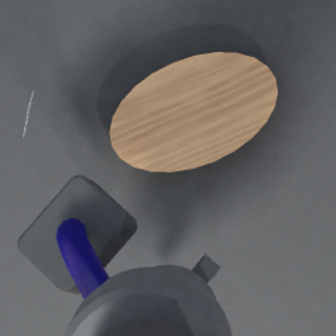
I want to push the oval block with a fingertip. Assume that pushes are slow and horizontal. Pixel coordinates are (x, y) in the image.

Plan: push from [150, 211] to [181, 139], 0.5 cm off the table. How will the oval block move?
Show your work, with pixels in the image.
In the image, it goes mostly up.
The center of mass is at [193, 112].
The push's line passes through the center of mass.
Pushing up, through the center of mass, slides it with almost no turn.
Answer: It slides along with almost no turn.
